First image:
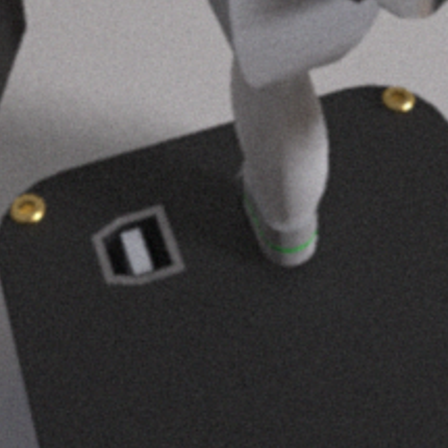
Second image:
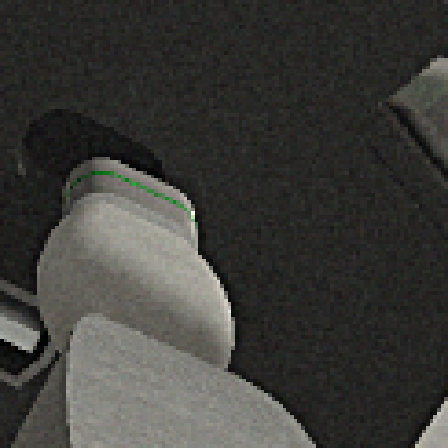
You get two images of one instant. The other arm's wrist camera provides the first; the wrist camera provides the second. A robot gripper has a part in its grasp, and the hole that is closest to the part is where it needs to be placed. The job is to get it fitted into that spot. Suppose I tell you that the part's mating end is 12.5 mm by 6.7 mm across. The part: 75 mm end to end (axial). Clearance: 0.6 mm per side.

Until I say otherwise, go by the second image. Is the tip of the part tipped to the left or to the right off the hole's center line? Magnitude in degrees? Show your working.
Tip at (129, 203)
30 mm back along its center line: (138, 350)
If it were straight, that would be at (128, 330)
The difference has a component of 11.0 px to the right
At about 12.95 px/mm, that's 11.0 / 12.95 = 0.8 mm
Its back end leans asin(0.8 / 30) = 2° that way, so its tip points to the left
Final answer: Left, 2°
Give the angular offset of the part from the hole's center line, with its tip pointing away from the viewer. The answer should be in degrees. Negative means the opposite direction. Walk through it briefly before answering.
If it were straight, the part would be seen about 19° from end-on
It's seen about 22° from end-on
Its back end leans 22 - 19 = 3° away from the viewer, so its tip points toward the viewer
Final answer: -3
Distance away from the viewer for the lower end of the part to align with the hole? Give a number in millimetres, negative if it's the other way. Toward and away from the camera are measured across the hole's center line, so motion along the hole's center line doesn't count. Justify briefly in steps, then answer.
The second image: tip at (129, 203), hole at (91, 169)
The first image: tip at (279, 224), hole at (272, 205)
Let g be the gap along the axis, d the offset away from the second image's camera, and s the offset to the right in the second image
s ≈ 3.7 mm
In the second image it looks 2.8 mm out along the axis: 0.3 g + 0.95 d - 0.03 s = 2.8
In the first image it looks -2.4 mm out along the axis: 0.57 g - 0.59 d - 0.57 s = -2.4
Solving: g = 2.0 mm, d = 2.4 mm
Final answer: -2.4
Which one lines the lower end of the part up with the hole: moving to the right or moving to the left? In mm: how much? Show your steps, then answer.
Tip at (129, 203), hole at (91, 169)
Gap along the axis ≈ 1.9 mm
Pushed straight in, it lands at (129, 196)
Its miss has a component of 39.7 px to the right
Scale that way ≈ 10.85 px/mm
Offset = 39.7 / 10.85 = 3.7 mm
Final answer: Left, 3.7 mm
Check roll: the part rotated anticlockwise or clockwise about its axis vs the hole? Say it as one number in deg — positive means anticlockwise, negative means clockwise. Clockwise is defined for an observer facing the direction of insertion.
1
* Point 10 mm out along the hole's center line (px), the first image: (273, 158)
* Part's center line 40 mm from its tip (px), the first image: (275, 17)
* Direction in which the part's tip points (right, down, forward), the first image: [0.02, 0.68, 0.74]
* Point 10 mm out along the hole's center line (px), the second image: (88, 204)
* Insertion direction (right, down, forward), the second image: [-0.01, -0.49, 0.87]
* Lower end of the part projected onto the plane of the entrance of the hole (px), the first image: (279, 233)
